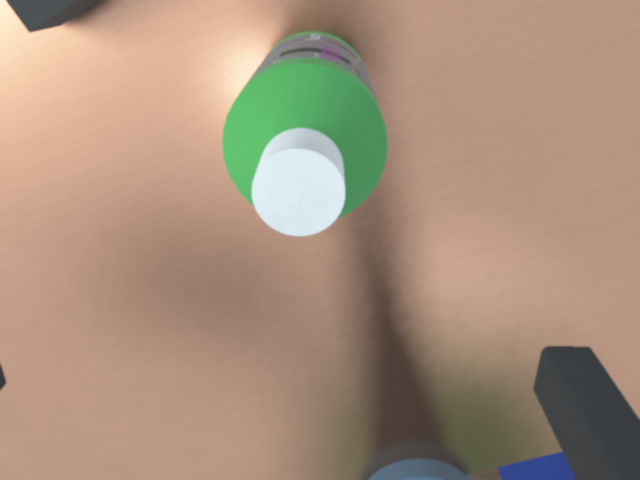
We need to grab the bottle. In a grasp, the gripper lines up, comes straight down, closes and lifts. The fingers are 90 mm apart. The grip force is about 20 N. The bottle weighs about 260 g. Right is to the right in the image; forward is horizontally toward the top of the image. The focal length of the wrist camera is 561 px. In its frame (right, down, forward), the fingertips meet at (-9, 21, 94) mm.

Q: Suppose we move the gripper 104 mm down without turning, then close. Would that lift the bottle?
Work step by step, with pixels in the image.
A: Open fingertips: (166, 165) and (434, 167)
Their height above the table: 130 mm
Way in: clear.
The fingers overlap it by 23 mm from their tips.
Width at the pads: 27 mm
Once gripped, the pads press on it head-on.
Weight: about 260 g
Center of mass: (308, 120), 1 mm horizontally from the middle of where it's gripped
The pads can hold that.
Answer: Yes
